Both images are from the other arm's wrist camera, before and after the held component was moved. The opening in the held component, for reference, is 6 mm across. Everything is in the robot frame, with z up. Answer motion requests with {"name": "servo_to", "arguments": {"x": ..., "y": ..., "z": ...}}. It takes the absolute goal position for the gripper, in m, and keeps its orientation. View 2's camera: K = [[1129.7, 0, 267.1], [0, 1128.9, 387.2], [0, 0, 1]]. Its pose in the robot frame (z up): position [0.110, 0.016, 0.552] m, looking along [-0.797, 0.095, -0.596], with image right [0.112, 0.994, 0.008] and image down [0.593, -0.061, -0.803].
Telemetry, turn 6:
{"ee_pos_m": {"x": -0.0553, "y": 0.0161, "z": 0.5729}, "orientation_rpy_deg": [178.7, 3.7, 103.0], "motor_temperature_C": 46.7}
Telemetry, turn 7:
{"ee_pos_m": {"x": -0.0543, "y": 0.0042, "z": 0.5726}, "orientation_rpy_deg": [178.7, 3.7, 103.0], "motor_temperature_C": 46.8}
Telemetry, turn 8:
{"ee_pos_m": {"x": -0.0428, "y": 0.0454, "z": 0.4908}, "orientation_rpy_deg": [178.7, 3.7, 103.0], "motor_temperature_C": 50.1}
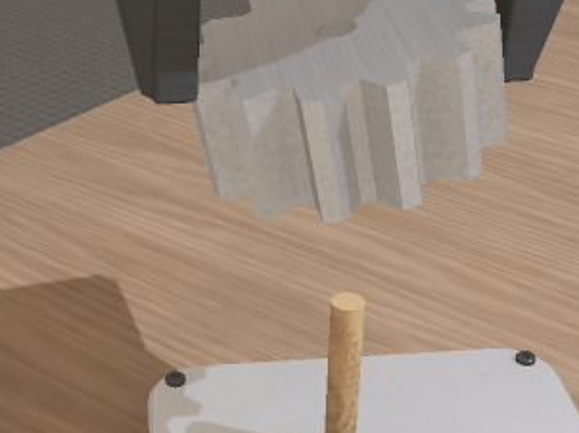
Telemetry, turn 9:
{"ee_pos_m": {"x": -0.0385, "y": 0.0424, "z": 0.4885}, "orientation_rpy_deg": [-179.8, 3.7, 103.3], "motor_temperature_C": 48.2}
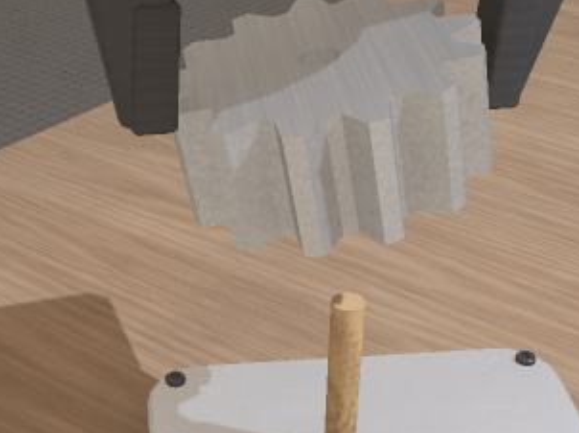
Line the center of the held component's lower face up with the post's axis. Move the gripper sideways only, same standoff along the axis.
{"name": "servo_to", "arguments": {"x": -0.0375, "y": 0.0449, "z": 0.4885}}
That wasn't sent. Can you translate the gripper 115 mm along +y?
{"name": "servo_to", "arguments": {"x": -0.0385, "y": 0.1574, "z": 0.4885}}
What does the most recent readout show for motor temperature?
48.2 C
